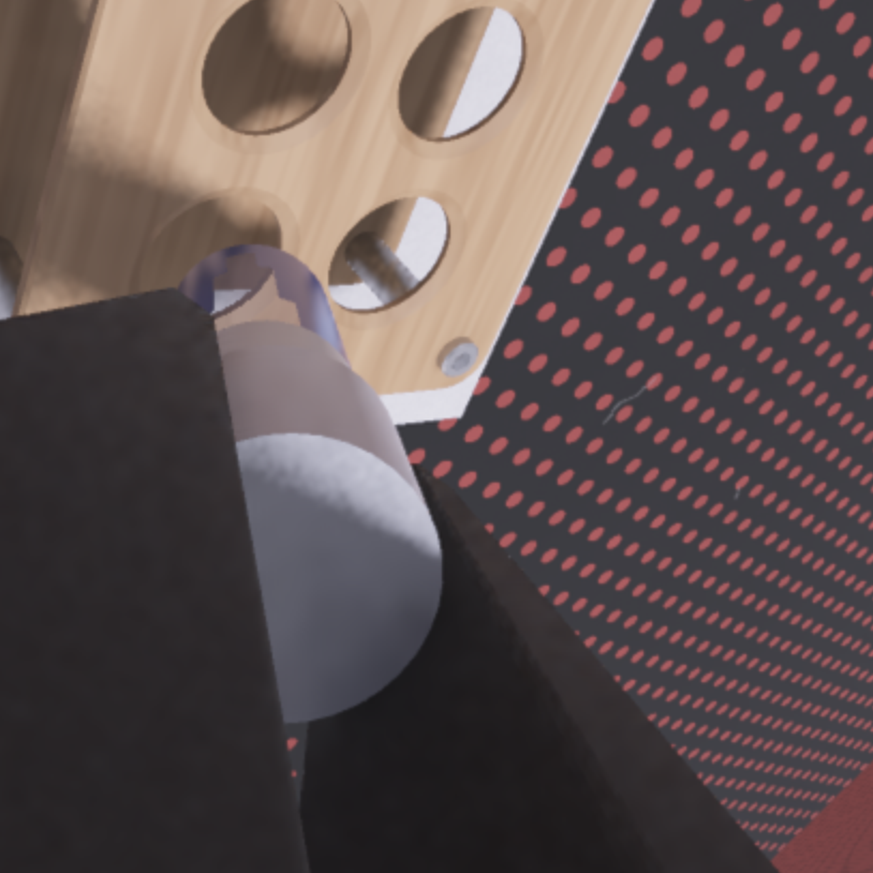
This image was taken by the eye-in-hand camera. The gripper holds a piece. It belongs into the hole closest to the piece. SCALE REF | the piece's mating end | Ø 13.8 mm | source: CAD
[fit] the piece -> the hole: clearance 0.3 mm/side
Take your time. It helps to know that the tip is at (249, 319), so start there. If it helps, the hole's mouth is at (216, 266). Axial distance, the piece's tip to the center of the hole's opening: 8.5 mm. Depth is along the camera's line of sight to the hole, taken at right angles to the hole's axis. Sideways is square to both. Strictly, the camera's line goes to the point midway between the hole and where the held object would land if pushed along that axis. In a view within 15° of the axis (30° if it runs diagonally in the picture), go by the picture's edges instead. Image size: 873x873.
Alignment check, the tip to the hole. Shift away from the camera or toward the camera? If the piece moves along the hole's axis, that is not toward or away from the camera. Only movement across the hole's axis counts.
away

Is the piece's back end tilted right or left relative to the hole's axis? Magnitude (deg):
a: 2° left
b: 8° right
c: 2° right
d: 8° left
d

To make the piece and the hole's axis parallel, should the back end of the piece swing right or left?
right

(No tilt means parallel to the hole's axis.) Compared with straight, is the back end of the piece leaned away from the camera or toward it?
Toward the camera

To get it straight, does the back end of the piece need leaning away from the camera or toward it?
Away from the camera

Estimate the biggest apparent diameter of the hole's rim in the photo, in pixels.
157

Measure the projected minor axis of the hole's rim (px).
109

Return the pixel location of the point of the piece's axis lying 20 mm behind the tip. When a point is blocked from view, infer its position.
(261, 401)

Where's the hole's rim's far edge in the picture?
(247, 309)

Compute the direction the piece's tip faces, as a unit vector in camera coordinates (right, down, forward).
[-0.09, -0.22, 0.97]

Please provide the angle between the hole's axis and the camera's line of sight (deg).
45

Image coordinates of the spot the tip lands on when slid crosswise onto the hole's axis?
(258, 323)

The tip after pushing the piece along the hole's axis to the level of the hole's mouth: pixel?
(208, 262)

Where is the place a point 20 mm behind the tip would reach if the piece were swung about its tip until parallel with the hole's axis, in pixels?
(365, 477)

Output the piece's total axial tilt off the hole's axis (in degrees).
34
